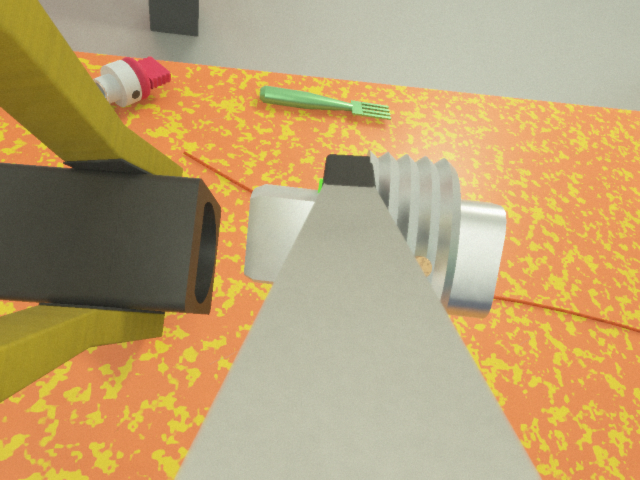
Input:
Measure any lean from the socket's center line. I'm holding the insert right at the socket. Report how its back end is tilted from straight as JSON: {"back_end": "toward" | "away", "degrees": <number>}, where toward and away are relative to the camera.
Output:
{"back_end": "toward", "degrees": 2}
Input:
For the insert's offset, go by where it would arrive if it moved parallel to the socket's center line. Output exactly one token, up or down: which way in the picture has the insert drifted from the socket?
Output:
up
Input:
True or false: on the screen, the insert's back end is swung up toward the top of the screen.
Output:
False
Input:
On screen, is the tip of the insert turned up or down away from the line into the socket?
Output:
up
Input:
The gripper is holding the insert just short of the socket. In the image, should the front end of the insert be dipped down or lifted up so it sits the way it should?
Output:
down
